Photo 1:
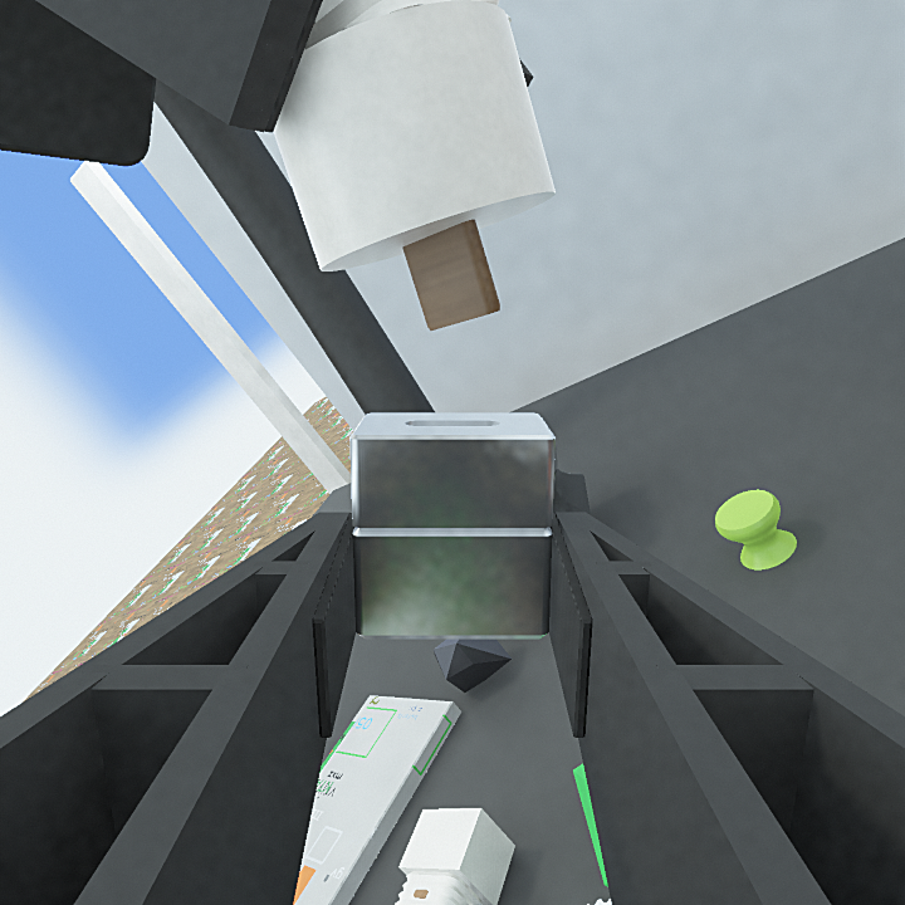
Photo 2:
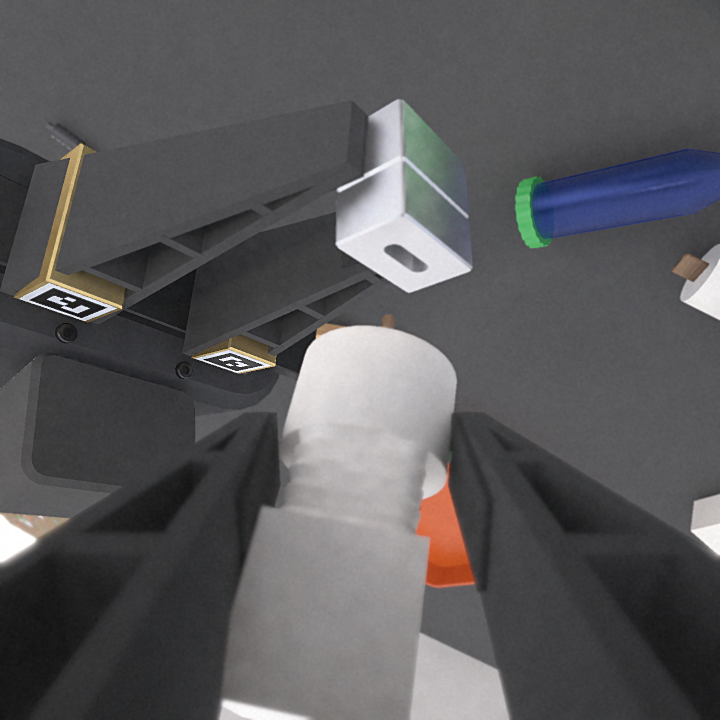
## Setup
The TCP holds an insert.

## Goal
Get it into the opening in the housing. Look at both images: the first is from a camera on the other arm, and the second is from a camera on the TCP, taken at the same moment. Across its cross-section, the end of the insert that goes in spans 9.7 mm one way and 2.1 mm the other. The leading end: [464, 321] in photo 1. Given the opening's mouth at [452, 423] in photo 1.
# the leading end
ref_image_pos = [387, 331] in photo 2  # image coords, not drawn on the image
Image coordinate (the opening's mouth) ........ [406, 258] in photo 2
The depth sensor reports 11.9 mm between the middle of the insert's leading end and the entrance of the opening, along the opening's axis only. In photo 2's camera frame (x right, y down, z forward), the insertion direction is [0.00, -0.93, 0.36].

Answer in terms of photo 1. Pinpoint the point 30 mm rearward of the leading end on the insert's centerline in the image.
[372, 22]

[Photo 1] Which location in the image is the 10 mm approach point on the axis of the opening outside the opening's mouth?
[452, 336]

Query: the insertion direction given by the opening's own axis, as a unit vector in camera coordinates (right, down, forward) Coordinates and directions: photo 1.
[0.00, 0.97, 0.22]

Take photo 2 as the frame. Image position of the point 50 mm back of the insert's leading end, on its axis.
[327, 643]

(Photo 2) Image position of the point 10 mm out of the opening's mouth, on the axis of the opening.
[408, 310]

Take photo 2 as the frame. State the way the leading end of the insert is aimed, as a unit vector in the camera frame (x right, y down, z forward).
[0.18, -0.80, 0.57]

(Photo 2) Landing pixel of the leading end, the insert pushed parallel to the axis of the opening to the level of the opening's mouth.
[386, 271]

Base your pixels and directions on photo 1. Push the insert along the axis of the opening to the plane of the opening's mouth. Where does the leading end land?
[463, 431]

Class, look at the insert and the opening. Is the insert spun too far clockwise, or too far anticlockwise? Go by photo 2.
clockwise

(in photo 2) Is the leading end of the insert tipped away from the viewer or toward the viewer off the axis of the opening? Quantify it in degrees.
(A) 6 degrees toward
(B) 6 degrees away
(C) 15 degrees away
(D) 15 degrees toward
C

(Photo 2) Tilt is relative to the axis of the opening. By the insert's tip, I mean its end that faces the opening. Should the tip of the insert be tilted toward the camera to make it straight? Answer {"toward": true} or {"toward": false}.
{"toward": true}

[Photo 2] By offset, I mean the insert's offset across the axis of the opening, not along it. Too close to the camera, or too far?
Too far.

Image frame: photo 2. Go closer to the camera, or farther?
Closer.

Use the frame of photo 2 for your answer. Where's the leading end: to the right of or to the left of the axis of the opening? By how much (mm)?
left, 3.5 mm

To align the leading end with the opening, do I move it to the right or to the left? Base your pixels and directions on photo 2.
right

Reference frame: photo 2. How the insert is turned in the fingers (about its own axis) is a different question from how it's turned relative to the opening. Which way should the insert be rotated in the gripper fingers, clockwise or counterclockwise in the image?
Counterclockwise

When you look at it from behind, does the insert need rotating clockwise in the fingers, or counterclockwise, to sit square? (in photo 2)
counterclockwise
